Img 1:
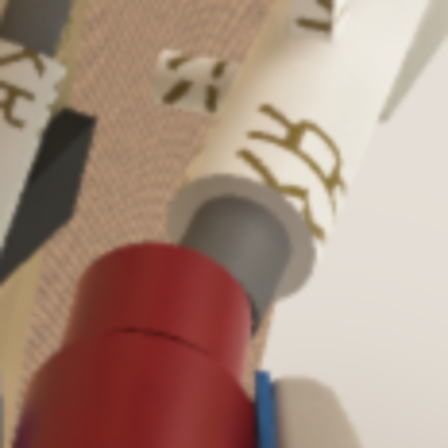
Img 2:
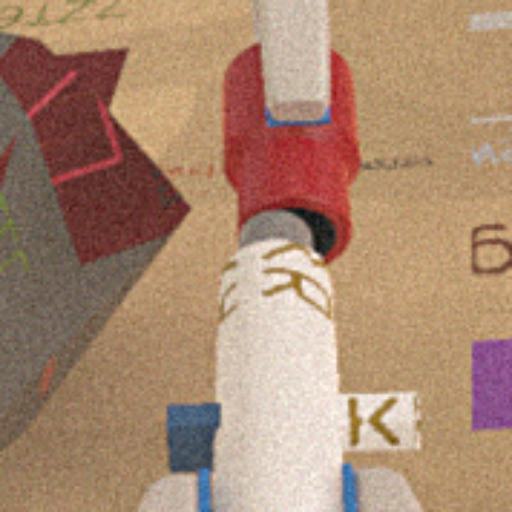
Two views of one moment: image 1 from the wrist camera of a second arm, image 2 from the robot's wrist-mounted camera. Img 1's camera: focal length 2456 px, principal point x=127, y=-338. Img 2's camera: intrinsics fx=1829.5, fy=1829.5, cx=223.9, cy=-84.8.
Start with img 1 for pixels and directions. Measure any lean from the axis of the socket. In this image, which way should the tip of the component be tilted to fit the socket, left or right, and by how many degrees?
Right, 11 degrees

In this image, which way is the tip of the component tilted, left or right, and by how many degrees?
Left, 11 degrees

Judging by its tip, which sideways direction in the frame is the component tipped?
Left

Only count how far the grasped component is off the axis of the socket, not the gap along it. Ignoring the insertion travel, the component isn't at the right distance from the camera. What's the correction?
Bring it closer to the camera.

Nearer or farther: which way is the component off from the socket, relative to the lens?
Farther

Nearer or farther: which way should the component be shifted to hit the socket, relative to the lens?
Nearer

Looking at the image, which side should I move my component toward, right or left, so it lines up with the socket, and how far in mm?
Left, 2.9 mm

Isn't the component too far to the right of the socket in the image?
Yes

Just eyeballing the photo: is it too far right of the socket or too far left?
It's too far right.
